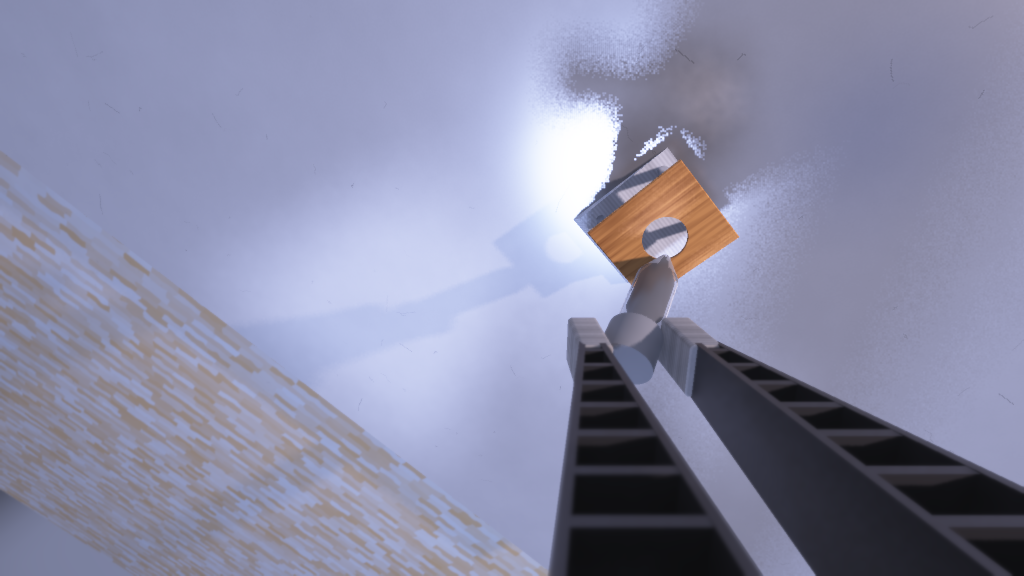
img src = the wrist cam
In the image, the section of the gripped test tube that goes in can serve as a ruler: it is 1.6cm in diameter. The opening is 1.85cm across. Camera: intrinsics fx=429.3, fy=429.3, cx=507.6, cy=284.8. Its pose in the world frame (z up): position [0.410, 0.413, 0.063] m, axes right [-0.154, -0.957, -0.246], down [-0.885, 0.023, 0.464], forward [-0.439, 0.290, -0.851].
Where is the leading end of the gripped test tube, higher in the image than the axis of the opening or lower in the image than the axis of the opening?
lower
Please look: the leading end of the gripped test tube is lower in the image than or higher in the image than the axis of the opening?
lower
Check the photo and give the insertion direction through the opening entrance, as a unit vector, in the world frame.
[-0.09, 0.14, -0.99]
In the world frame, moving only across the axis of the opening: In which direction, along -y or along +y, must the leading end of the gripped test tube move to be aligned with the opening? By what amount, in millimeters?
0.4 mm -y
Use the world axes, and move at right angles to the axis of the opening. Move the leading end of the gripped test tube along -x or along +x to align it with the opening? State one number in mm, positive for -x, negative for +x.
-7.7
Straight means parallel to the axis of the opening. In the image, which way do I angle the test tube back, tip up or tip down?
Tip down
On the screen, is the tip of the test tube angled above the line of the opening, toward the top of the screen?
Yes
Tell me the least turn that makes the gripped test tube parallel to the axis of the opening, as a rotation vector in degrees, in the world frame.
[24, 17, 0]
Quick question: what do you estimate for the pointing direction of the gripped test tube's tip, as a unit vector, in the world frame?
[0.20, -0.27, -0.94]
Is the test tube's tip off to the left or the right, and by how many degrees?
The right, 20.8°
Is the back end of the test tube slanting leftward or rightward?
It slants leftward.
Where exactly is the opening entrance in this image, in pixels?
(665, 238)
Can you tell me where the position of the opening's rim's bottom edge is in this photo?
(662, 259)
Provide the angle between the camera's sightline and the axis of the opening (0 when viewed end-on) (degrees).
19.9
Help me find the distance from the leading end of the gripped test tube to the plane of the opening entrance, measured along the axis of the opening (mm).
2.5
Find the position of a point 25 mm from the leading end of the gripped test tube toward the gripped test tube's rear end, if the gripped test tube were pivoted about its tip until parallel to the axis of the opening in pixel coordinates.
(679, 280)
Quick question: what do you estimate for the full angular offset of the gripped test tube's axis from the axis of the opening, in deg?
29.2
